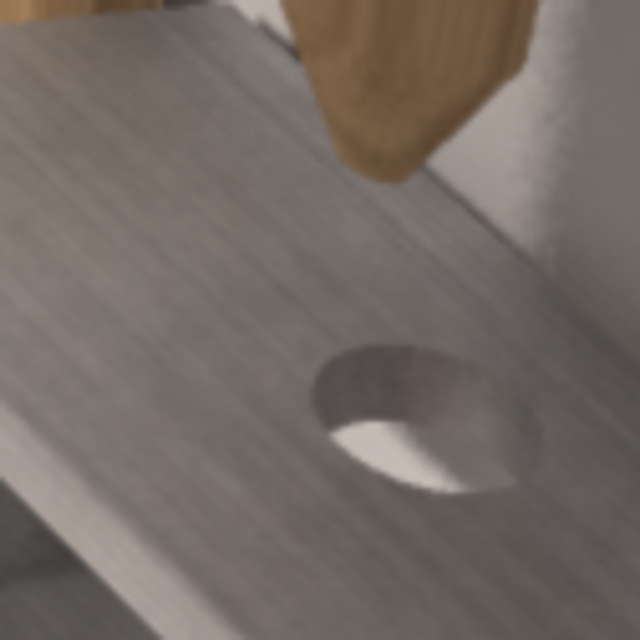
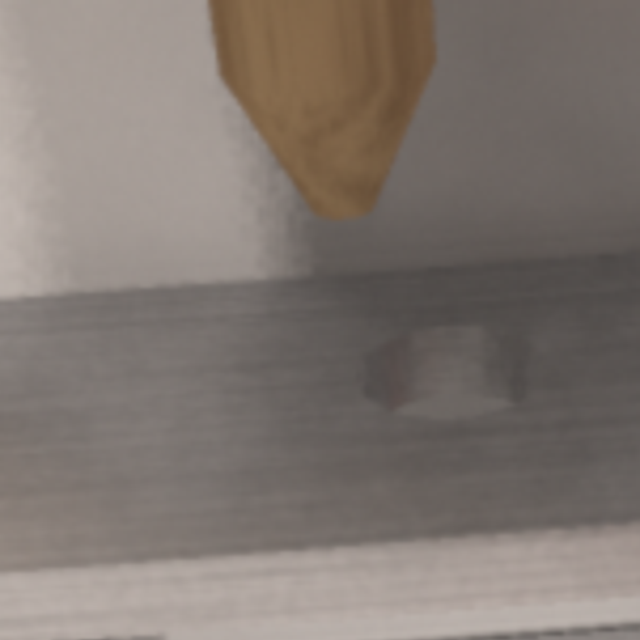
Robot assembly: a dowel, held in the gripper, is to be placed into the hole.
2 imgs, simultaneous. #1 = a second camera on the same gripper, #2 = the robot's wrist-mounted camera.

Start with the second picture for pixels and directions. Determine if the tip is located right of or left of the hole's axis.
left
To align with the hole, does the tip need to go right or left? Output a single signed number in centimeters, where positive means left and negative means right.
-0.55
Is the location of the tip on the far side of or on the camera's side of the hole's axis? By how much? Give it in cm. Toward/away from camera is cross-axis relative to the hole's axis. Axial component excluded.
camera's side, 0.04 cm
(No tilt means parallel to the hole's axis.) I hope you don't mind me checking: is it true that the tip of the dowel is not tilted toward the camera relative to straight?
No
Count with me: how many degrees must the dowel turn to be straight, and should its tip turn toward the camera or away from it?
5 degrees, away from the camera.
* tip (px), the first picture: [372, 162]
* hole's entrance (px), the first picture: [431, 416]
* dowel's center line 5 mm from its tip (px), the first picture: [391, 51]
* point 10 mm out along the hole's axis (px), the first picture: [456, 228]
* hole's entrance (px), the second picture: [451, 370]
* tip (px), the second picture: [343, 209]
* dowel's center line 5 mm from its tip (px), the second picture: [332, 107]
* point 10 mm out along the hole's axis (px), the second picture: [439, 198]
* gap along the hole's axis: 0.99 cm
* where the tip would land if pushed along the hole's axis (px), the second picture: [363, 380]
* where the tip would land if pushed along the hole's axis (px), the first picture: [355, 354]
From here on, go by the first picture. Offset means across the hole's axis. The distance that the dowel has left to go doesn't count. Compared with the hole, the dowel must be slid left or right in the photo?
Right
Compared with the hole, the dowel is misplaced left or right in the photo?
Left
